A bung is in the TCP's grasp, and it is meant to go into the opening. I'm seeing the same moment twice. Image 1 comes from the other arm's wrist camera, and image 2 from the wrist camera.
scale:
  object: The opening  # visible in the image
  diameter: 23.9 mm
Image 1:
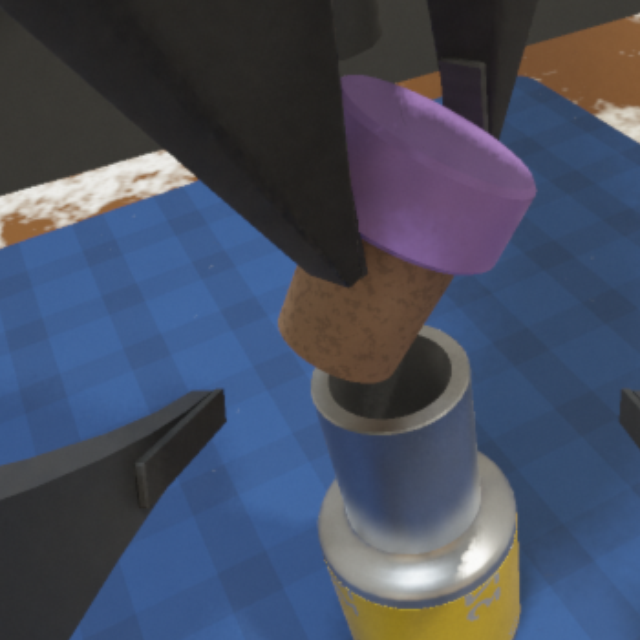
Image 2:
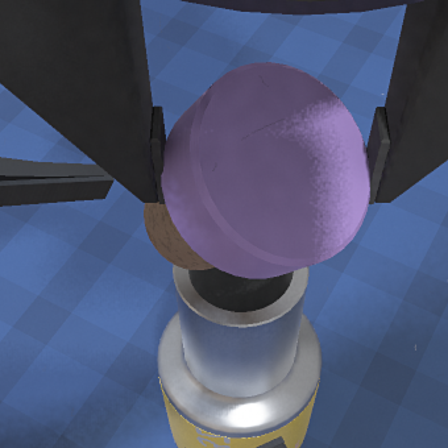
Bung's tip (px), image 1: [338, 342]
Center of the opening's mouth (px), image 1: [389, 373]
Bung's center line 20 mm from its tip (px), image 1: [386, 242]
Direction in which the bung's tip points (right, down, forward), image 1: [-0.45, 0.73, 0.51]
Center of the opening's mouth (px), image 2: [241, 266]
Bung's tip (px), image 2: [193, 219]
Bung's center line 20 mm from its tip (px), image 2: [236, 193]
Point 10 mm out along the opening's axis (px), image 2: [241, 240]
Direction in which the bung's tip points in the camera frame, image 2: [-0.45, 0.12, 0.88]
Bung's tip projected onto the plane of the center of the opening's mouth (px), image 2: [196, 261]
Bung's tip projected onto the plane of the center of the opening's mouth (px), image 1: [353, 405]
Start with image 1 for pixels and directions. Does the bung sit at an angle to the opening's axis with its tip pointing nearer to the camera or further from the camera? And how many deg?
6 deg nearer
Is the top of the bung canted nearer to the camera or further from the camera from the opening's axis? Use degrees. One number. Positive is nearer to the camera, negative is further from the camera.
-6
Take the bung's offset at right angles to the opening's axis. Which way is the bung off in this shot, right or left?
It's off to the left.
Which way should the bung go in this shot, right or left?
It should go right.
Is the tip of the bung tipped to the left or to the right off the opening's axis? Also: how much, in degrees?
34 deg left
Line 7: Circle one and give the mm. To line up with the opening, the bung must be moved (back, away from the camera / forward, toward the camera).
Back, away from the camera, 6.3 mm
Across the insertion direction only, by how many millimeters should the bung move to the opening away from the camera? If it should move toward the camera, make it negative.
+6.3 mm
